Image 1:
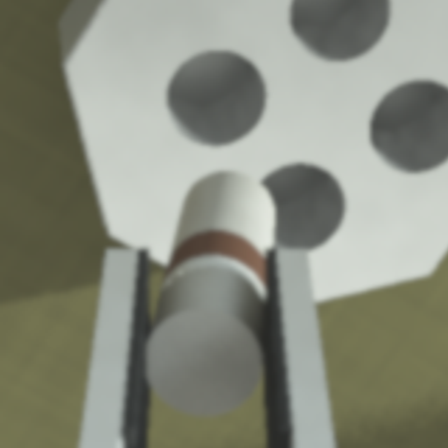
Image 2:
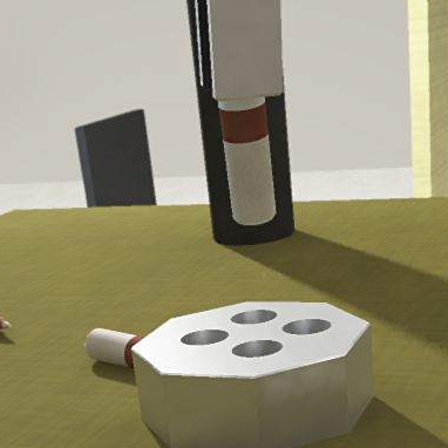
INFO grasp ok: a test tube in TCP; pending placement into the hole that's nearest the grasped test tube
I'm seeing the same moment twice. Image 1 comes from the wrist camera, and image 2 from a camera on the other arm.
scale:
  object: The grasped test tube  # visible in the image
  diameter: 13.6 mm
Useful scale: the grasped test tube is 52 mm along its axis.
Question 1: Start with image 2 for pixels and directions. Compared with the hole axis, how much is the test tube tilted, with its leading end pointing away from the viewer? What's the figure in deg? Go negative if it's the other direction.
11
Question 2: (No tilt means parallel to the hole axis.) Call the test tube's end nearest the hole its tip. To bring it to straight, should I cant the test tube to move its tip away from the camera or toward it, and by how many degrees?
Tip toward the camera, 11°
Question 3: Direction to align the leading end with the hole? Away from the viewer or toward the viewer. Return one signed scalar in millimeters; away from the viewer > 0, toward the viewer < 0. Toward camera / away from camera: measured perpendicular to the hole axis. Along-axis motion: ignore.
3
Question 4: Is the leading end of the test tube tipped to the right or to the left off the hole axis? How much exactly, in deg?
1° right
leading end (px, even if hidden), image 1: [228, 212]
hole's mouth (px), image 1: [216, 98]
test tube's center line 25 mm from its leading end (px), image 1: [217, 276]
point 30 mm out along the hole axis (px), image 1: [239, 159]
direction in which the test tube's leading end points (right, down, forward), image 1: [0.07, -0.34, 0.94]
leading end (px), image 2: [254, 217]
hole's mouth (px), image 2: [257, 348]
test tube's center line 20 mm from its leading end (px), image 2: [247, 154]
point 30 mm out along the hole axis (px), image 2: [248, 260]
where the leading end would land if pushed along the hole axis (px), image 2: [267, 350]
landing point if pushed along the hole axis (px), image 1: [195, 114]
